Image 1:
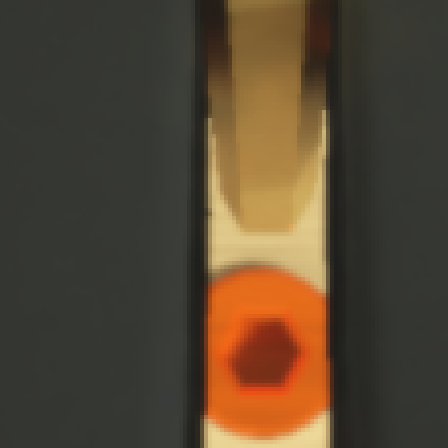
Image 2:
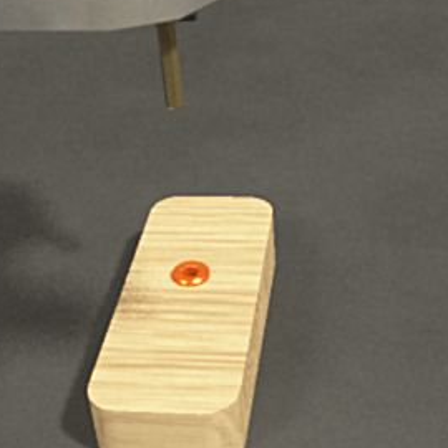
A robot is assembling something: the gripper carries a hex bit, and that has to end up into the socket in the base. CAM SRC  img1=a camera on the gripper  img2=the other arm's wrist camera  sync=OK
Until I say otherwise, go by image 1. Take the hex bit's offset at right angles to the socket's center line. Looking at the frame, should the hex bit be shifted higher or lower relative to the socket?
Lower
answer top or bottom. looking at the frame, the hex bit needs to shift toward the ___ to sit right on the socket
bottom
